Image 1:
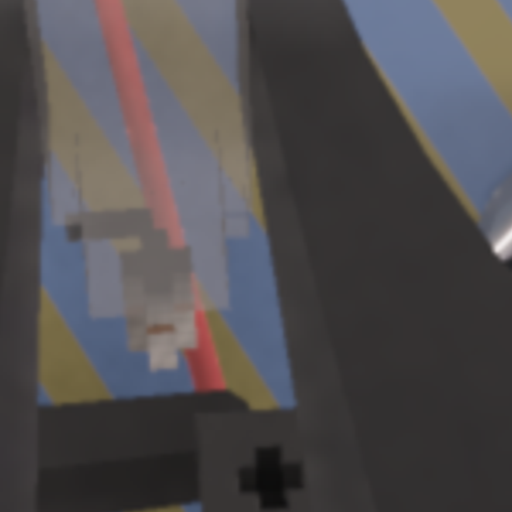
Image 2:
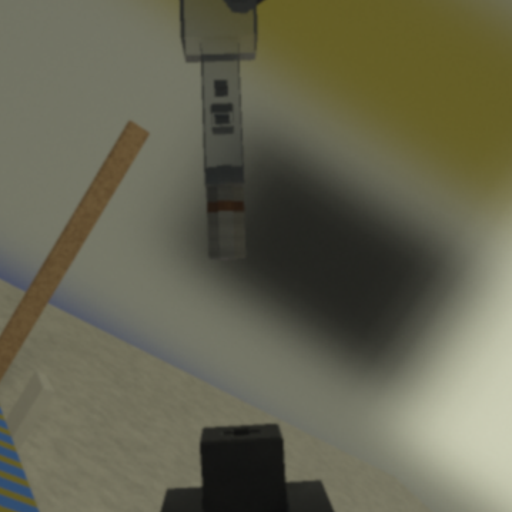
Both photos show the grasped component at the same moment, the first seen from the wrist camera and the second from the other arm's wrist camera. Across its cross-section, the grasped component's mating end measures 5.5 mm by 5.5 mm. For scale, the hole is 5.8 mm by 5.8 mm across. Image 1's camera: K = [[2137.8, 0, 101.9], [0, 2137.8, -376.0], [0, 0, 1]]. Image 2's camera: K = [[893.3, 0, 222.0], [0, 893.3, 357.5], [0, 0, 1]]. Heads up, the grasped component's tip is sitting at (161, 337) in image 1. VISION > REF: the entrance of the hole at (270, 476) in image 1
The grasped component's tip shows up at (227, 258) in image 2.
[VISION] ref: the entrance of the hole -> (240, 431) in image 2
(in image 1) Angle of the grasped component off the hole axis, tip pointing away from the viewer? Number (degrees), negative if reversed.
1
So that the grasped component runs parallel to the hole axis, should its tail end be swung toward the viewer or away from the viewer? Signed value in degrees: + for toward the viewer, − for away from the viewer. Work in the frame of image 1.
-1
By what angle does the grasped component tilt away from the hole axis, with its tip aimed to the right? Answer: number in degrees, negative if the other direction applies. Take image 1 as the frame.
-1
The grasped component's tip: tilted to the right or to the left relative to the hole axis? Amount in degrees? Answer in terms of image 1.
left, 1°
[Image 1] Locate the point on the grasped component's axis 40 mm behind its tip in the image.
(142, 81)
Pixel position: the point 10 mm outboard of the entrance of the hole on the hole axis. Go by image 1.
(267, 429)
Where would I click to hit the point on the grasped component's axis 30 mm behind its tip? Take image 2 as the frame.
(220, 54)
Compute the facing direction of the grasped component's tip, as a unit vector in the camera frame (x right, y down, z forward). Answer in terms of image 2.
[0.04, 1.00, 0.08]
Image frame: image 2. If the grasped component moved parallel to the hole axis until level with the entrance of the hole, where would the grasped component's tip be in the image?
(238, 441)
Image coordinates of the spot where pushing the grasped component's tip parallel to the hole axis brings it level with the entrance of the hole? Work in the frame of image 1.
(179, 478)
